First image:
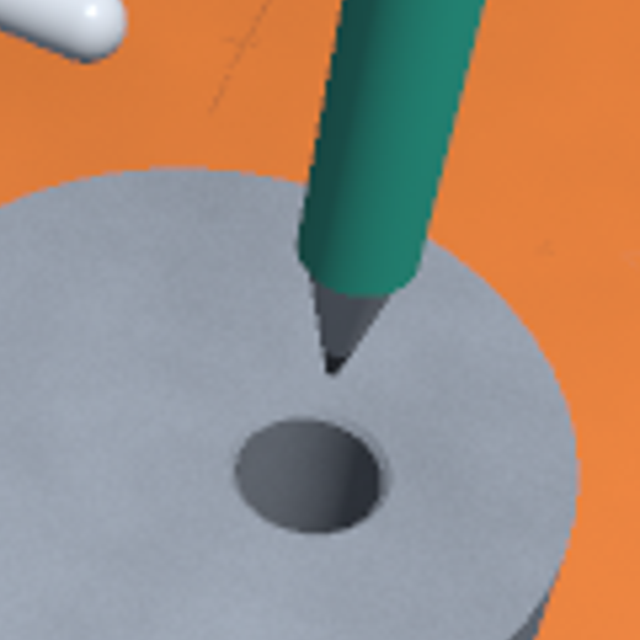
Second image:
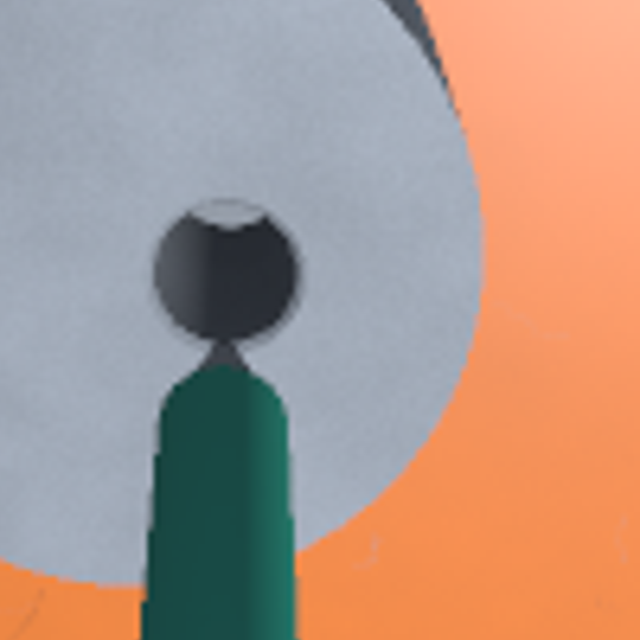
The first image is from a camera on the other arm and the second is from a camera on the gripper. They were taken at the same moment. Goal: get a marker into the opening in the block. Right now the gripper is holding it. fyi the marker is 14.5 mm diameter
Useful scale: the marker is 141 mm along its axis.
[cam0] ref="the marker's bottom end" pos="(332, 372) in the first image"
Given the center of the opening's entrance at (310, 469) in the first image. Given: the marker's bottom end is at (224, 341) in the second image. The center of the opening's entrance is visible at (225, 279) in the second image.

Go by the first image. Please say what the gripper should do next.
It's lined up and straight, so guide it straight in.
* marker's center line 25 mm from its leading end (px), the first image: (363, 227)
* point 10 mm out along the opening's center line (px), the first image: (320, 419)
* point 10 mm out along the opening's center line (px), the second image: (224, 311)
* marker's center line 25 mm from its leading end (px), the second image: (222, 443)
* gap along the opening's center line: 18.8 mm
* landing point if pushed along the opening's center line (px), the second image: (226, 278)
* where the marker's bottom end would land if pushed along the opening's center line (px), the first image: (311, 469)

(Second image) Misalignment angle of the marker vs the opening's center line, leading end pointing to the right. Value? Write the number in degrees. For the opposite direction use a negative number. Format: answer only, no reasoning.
0

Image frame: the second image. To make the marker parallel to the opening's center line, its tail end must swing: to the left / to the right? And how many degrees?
0°

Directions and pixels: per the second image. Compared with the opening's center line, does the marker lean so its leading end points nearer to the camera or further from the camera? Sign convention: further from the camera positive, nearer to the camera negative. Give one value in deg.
0
